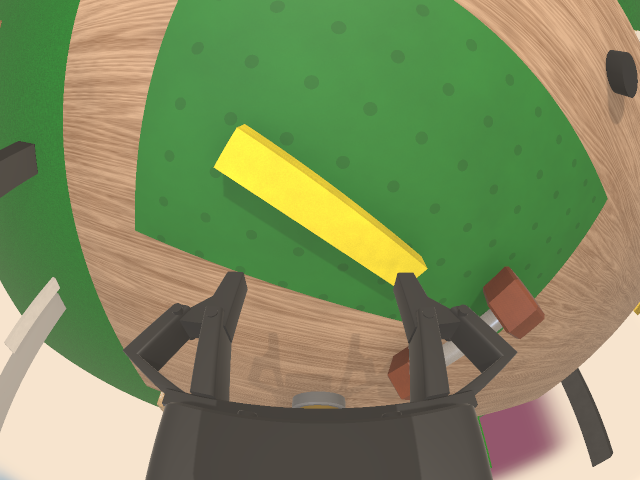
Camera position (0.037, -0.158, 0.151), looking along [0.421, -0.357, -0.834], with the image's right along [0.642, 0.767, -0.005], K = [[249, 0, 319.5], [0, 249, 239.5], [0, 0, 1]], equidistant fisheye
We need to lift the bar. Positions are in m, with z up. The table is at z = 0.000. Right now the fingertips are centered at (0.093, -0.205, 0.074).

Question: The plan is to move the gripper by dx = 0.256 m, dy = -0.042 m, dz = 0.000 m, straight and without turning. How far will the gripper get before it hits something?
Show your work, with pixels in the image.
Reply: Path of the gripper's tip: (320, 282) to (431, 411)
Height above the table: 0.074 m to 0.074 m
Nothing is in the way.
Answer: All the way
